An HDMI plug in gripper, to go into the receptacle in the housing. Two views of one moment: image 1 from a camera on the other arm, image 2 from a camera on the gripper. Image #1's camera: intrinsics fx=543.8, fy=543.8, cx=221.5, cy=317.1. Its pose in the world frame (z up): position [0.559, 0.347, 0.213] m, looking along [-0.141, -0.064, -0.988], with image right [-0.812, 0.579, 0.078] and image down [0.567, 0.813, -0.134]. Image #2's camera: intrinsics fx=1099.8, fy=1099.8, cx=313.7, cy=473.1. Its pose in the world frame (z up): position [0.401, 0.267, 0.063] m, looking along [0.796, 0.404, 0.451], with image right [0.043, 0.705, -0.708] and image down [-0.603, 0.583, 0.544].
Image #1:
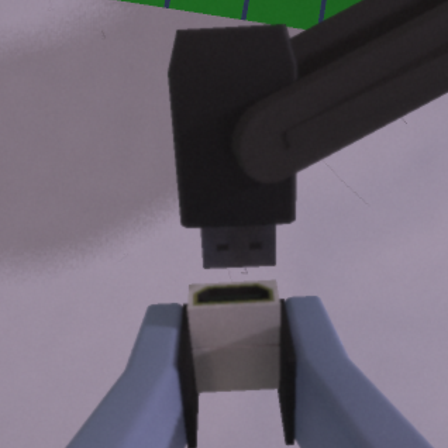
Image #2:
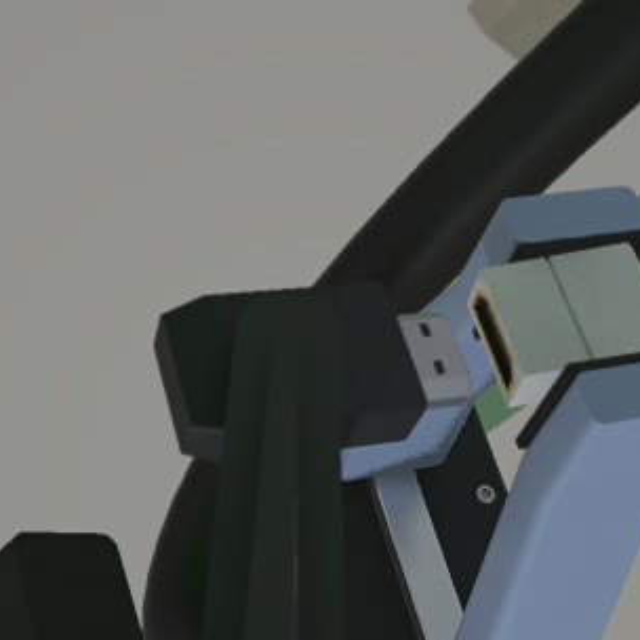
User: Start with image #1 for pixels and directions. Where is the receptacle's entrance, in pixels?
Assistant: (233, 294)
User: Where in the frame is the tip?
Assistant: (239, 263)
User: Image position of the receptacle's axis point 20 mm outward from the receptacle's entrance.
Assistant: (228, 203)
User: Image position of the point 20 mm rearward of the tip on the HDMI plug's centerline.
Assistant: (235, 159)
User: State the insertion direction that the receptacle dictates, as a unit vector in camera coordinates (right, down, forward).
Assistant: [0.05, 0.79, 0.61]
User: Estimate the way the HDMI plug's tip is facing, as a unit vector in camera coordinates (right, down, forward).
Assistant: [0.05, 0.89, 0.46]
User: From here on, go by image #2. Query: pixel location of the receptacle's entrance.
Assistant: (494, 338)
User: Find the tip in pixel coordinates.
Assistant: (453, 354)
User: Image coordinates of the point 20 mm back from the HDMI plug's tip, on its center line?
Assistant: (321, 368)
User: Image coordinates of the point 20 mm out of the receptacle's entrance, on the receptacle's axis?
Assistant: (361, 364)
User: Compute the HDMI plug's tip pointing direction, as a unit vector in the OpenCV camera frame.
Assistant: [0.93, -0.13, 0.35]
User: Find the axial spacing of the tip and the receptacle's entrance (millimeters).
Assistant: 6.8 mm
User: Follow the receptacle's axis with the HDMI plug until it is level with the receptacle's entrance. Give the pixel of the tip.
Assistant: (498, 345)
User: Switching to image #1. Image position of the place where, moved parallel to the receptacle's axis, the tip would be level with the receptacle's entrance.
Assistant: (240, 292)
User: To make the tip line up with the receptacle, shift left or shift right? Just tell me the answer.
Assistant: left
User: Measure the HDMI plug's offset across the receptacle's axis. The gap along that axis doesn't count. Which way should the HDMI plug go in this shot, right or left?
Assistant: It should go left.
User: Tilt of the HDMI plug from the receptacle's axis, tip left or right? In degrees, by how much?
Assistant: 0°
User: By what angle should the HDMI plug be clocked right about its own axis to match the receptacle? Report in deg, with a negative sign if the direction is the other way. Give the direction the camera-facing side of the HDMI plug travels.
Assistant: +1
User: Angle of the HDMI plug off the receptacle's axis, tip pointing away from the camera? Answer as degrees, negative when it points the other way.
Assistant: -10
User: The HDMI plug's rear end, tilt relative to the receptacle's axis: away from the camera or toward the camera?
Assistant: away
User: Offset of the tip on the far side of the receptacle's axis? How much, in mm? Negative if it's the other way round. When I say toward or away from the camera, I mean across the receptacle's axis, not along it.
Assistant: +0.5
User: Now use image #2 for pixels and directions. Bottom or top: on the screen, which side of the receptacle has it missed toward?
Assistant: bottom
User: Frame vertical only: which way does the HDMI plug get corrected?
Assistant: Toward the top
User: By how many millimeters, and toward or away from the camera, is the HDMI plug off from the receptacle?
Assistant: 1.2 mm toward the camera.
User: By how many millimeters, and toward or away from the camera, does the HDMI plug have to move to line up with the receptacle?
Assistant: 1.2 mm away from the camera.
